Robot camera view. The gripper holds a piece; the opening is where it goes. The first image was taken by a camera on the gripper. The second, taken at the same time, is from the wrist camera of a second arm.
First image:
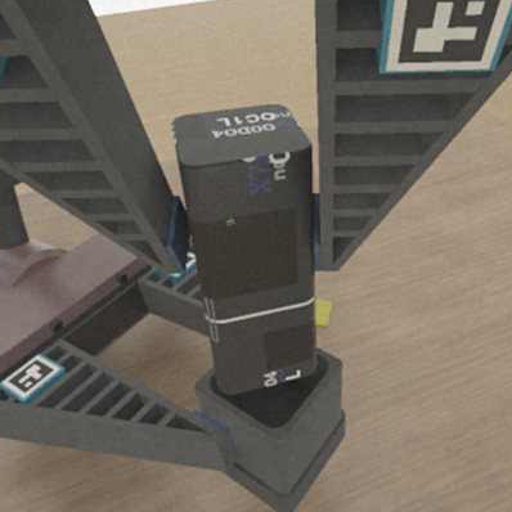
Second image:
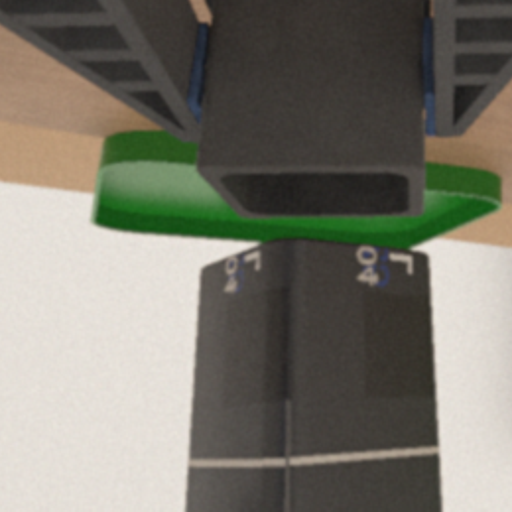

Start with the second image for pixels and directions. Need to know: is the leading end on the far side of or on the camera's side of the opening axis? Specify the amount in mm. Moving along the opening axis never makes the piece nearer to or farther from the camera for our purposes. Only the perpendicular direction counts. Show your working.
The second image: leading end at [314, 260], opening at [321, 195]
The first image: leading end at [260, 349], opening at [269, 373]
Let g be the gap along the axis, d the offset away from the second image's camera, and s the offset to the right in the second image
s ≈ -0.8 mm
In the second image it looks 10.8 mm out along the axis: 0.97 g + 0.23 d = 10.8
In the first image it looks 7.9 mm out along the axis: 0.61 g - 0.61 d + 0.51 s = 7.9
Solving: g = 11.6 mm, d = -2.0 mm
Answer: Camera's side, 2.0 mm
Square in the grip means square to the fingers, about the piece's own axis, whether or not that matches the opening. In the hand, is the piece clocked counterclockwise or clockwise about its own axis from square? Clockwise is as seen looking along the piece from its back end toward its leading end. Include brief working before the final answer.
Across its leading end, its midline runs from [235, 253] to [384, 267]
Square in the fingers, that would run from [252, 248] to [367, 270]
So it's rolled about 17° counterclockwise
Answer: Counterclockwise
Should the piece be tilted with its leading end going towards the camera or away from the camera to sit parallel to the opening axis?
Towards
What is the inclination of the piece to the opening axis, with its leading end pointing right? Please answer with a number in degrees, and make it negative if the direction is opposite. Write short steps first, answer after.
Leading end at [314, 260]
30 mm back along its center line: [313, 459]
If it were straight, that would be at [306, 459]
The difference has a component of 7.0 px right
At about 6.6 px/mm, that's 7.0 / 6.6 = 1.1 mm
Its back end leans asin(1.1 / 30) = 2° that way, so its leading end points left
Answer: -2
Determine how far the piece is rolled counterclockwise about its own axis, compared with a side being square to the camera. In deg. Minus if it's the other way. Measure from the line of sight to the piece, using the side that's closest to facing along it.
-32
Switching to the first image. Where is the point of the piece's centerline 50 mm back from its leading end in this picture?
[247, 217]
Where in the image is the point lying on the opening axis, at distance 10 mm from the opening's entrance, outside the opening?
[267, 354]
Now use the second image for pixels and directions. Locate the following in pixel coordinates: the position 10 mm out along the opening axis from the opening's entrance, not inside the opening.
[319, 253]
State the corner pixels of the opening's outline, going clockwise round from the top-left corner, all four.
[212, 173], [408, 171], [410, 214], [250, 215]
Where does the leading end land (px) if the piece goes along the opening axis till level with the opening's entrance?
[317, 193]
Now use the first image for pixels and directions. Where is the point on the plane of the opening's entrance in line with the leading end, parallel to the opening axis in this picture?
[263, 372]
